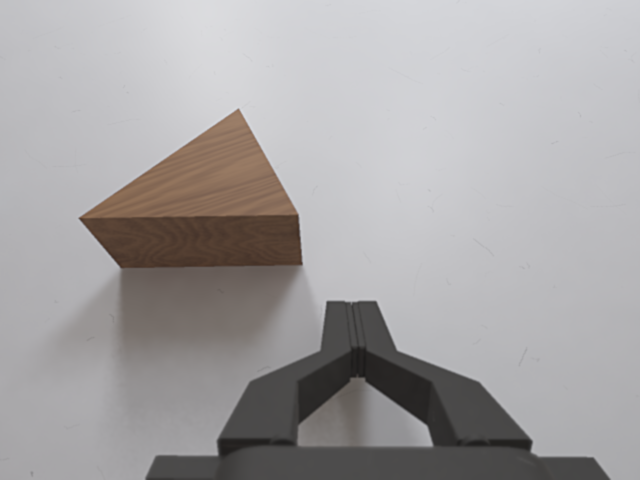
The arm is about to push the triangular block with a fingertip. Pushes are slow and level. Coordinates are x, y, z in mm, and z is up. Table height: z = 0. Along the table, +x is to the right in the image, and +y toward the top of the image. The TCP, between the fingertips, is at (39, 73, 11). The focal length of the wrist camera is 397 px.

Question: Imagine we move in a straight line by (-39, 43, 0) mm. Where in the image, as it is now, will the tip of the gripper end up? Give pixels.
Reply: (251, 217)

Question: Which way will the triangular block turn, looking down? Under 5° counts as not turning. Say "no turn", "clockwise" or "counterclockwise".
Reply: counterclockwise

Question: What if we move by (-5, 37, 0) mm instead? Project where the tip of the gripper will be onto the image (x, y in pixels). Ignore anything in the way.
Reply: (335, 227)

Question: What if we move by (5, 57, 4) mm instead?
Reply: (358, 183)
